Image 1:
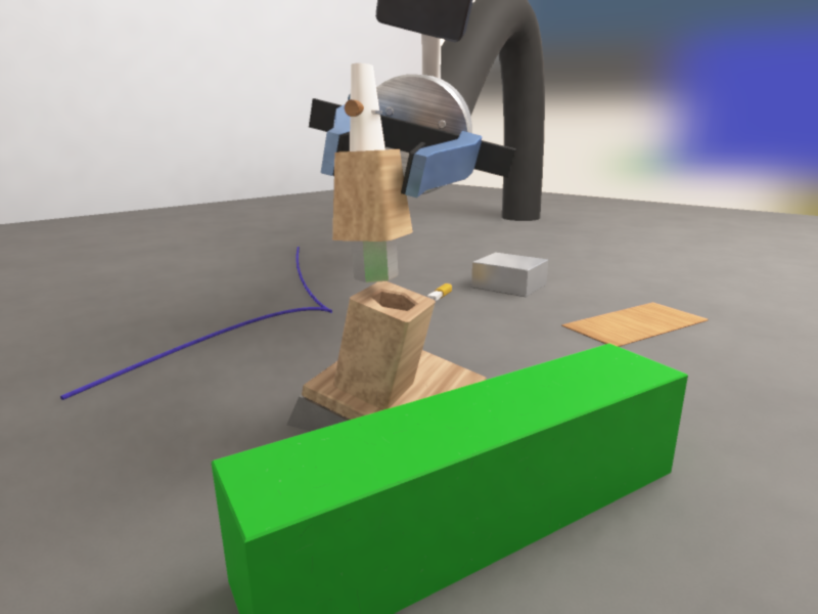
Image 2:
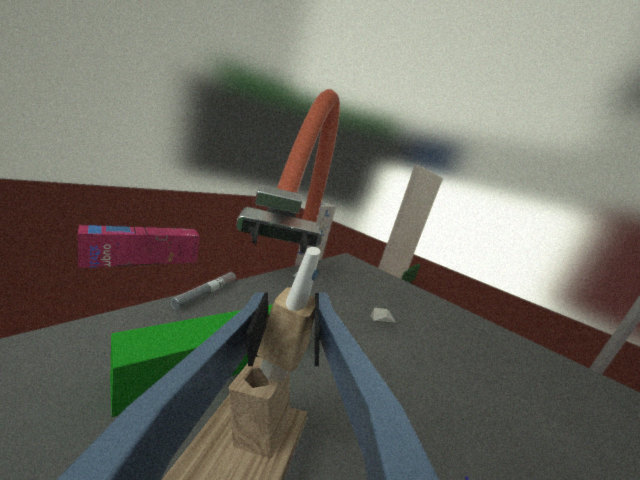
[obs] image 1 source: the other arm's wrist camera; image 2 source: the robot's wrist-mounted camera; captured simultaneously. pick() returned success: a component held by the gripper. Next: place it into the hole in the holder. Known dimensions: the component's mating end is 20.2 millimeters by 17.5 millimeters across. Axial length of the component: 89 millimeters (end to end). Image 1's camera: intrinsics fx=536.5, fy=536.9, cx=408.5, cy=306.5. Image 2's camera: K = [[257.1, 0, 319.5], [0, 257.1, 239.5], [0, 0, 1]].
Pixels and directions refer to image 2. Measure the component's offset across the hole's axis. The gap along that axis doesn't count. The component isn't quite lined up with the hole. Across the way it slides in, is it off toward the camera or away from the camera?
toward
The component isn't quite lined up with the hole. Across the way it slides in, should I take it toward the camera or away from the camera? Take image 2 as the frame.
away
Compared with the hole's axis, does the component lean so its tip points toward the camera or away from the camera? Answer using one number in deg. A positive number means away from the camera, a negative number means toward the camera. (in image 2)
10
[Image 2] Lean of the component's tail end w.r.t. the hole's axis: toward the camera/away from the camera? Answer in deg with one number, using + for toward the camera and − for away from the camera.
10
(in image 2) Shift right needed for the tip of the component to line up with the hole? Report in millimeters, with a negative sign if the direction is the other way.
-10
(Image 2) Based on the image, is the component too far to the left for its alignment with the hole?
No
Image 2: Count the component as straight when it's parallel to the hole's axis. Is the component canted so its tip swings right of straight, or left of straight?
Left
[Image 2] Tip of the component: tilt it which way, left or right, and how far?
15° to the right
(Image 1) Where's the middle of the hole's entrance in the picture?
(394, 299)
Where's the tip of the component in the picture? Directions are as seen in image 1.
(376, 278)
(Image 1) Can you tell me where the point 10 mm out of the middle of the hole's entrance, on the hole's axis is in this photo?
(398, 279)
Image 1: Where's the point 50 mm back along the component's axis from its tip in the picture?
(368, 164)
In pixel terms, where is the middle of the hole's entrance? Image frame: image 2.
(260, 375)
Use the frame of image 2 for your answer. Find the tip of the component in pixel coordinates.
(274, 369)
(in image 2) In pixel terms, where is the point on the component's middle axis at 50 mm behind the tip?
(295, 308)
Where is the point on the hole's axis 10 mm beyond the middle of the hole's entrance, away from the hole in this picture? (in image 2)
(260, 362)
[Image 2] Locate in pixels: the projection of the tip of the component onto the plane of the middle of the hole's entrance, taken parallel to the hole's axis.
(275, 378)
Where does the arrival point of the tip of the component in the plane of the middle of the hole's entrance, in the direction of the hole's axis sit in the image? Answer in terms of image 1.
(373, 291)
